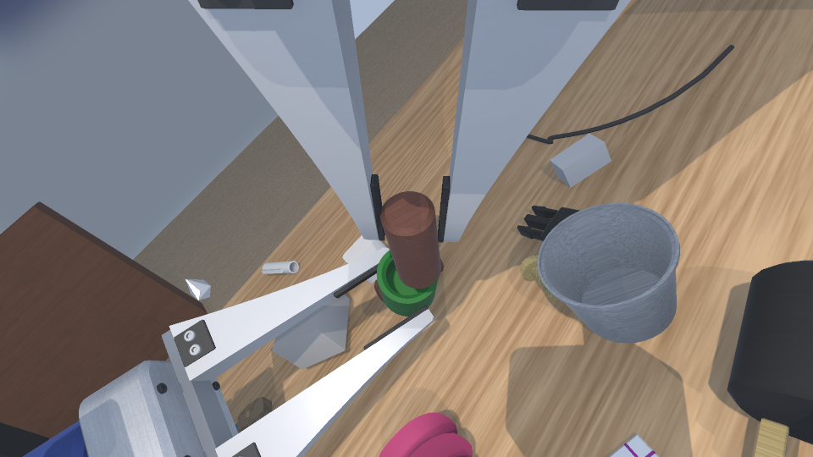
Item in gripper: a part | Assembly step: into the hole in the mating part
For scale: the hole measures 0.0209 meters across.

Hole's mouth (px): (407, 273)
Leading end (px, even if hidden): (419, 270)
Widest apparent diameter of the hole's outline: 44 px
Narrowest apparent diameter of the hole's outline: 42 px
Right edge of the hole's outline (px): (429, 273)
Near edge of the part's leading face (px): (419, 286)
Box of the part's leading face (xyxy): [402, 255, 437, 286]
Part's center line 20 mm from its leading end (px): (414, 248)
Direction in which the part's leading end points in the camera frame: [0.12, 0.55, 0.83]
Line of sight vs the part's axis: 28°
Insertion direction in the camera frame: [0.02, 0.41, 0.91]
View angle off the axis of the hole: 18°
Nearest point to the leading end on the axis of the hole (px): (407, 268)
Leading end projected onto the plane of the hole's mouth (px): (419, 275)
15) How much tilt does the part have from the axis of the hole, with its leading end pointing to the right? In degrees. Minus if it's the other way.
6
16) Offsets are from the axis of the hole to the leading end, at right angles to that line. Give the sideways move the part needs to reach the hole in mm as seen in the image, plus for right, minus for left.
-5.6 mm
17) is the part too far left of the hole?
no
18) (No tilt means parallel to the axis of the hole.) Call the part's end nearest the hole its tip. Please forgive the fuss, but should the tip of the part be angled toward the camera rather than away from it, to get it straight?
No
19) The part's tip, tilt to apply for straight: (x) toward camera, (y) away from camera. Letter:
y
